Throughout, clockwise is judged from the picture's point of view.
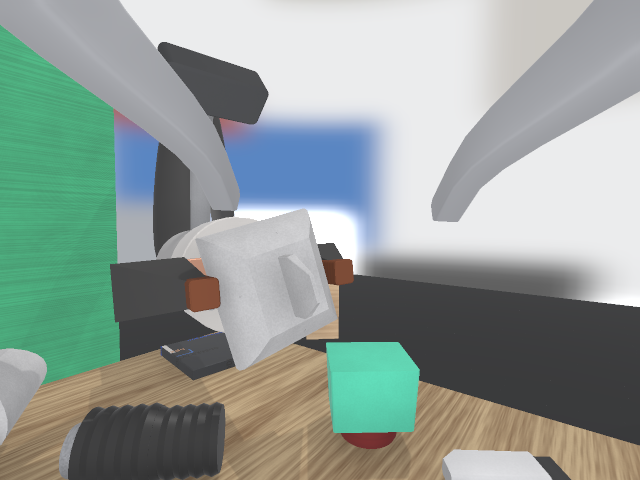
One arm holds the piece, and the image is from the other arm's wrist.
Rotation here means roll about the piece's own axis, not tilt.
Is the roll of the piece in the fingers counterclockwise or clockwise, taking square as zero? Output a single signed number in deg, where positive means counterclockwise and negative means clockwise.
+12
